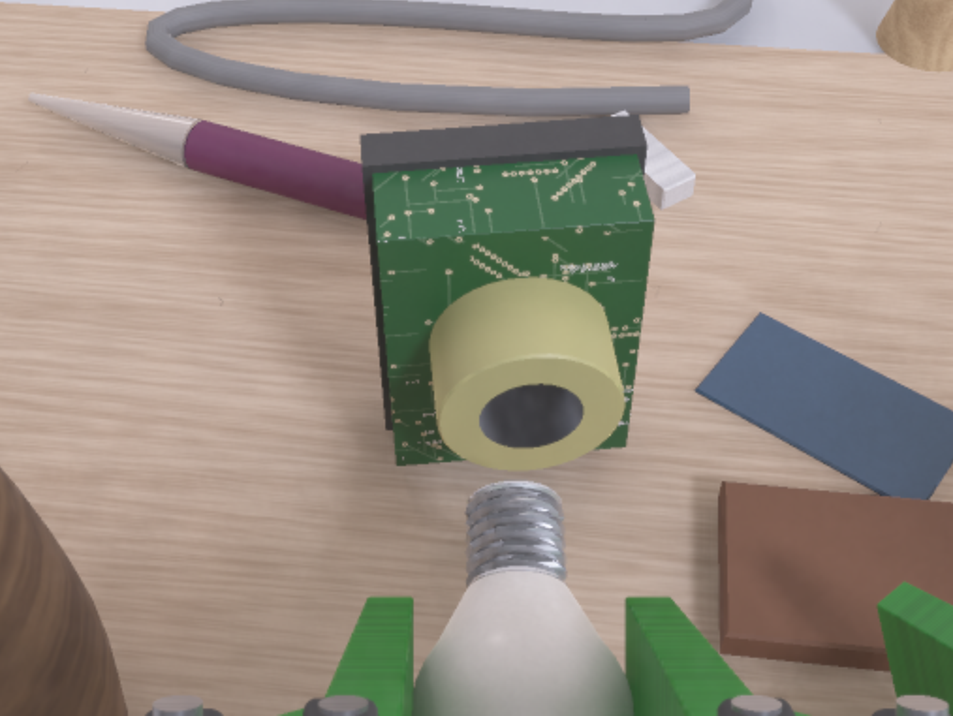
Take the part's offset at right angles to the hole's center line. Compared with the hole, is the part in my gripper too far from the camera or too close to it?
It's too far from the camera.
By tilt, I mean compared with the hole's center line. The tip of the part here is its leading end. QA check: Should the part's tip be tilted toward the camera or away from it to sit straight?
The tip should be tilted 3° away from the camera.
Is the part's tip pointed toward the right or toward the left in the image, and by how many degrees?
Toward the right, 5°
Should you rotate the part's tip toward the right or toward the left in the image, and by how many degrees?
Toward the left, 5°
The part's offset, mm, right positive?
-4 mm
